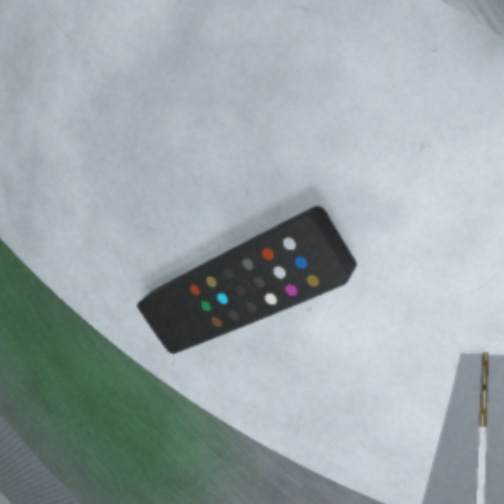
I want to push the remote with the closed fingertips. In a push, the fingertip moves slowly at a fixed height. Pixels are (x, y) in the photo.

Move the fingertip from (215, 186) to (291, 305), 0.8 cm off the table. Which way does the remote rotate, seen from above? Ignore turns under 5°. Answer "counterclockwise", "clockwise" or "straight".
clockwise
